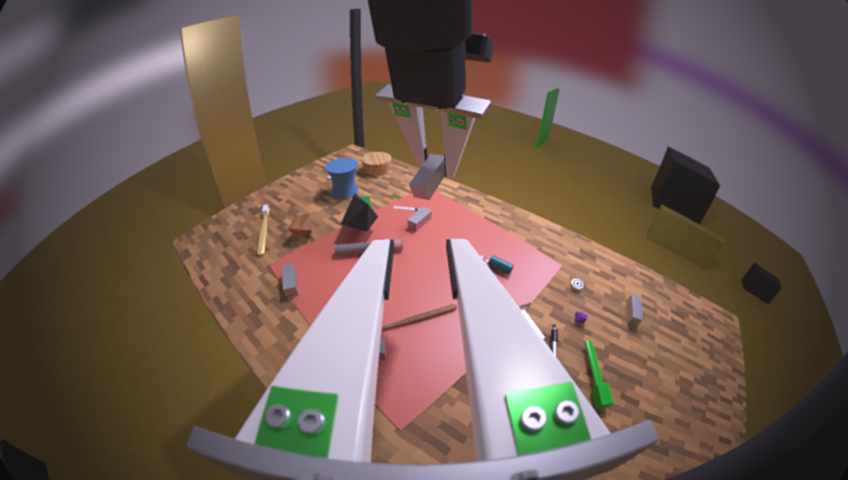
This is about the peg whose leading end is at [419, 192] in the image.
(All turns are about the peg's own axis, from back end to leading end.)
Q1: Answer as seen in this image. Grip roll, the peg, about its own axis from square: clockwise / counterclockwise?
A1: Counterclockwise
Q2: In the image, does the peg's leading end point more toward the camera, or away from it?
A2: Toward
